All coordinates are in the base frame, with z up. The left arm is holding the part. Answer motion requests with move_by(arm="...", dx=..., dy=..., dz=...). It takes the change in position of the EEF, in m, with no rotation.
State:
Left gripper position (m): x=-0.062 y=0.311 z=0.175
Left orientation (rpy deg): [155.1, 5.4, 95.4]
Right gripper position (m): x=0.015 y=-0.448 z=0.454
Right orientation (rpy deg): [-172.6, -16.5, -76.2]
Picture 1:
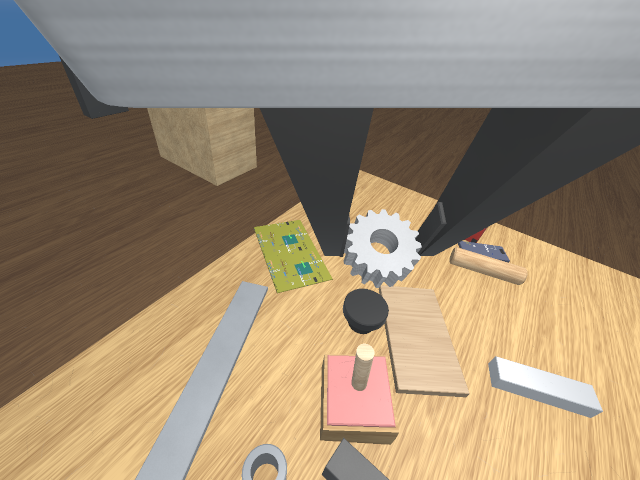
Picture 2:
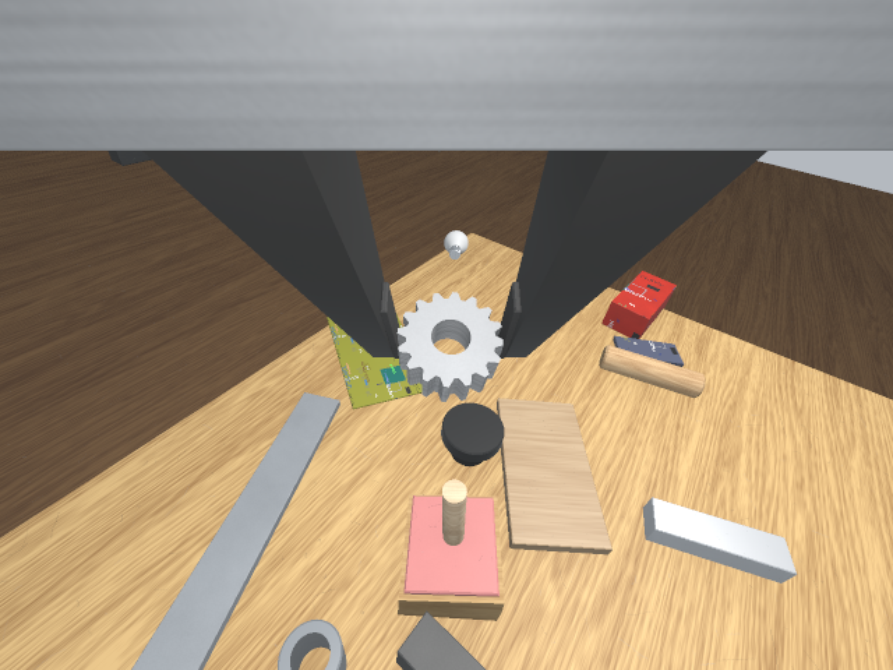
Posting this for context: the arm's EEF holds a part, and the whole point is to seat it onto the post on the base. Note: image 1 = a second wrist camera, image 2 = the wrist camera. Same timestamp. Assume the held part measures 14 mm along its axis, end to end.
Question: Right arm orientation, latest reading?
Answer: [-172.6, -16.5, -76.2]
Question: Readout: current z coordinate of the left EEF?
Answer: 0.175 m
